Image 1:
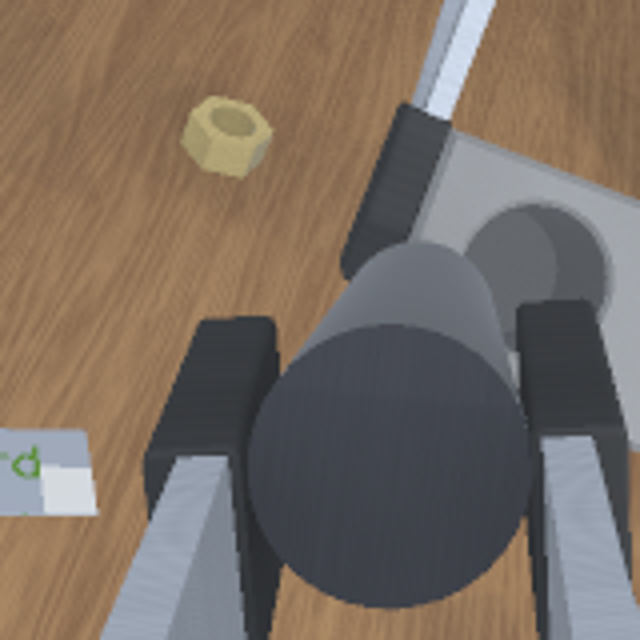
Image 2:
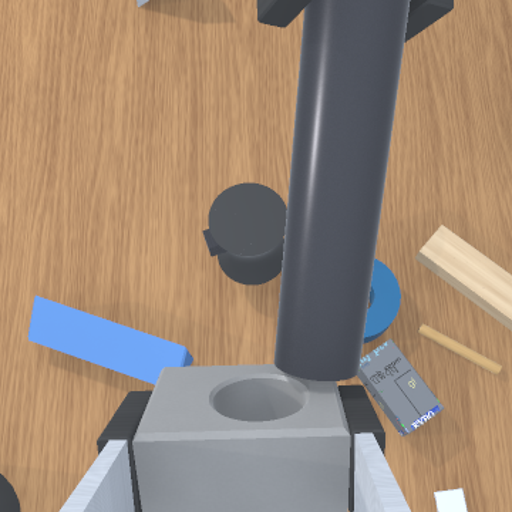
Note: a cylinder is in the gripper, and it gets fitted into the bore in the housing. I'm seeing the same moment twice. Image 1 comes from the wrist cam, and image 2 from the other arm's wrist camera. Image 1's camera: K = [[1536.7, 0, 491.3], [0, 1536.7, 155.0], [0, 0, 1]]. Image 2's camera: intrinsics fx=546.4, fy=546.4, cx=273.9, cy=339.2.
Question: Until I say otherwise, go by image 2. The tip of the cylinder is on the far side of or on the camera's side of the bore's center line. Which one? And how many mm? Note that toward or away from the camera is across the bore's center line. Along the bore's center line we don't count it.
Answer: 12.8 mm to the far side

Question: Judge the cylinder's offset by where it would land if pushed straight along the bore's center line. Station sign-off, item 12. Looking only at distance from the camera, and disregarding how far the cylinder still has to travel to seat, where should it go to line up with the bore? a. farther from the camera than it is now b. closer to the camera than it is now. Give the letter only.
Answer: b

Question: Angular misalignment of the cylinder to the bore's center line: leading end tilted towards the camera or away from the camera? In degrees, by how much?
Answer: 5 deg towards

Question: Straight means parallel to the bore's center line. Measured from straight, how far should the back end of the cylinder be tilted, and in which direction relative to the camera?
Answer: 5°, toward the camera

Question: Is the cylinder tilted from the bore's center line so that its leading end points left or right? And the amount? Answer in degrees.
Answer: 6 deg left

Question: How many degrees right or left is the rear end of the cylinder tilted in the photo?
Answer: 6° right.

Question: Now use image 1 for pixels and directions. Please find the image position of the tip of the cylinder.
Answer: (418, 316)

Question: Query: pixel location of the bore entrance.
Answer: (534, 279)

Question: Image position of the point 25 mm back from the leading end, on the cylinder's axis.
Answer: (415, 335)

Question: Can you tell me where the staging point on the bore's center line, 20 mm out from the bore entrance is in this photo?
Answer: (558, 285)

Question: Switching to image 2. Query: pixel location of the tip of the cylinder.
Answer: (316, 365)

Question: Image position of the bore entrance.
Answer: (259, 395)

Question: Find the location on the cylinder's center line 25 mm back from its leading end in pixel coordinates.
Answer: (325, 279)

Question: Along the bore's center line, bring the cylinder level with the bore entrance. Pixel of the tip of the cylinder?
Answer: (316, 373)

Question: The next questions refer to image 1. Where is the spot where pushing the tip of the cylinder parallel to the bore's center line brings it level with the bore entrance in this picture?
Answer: (417, 315)
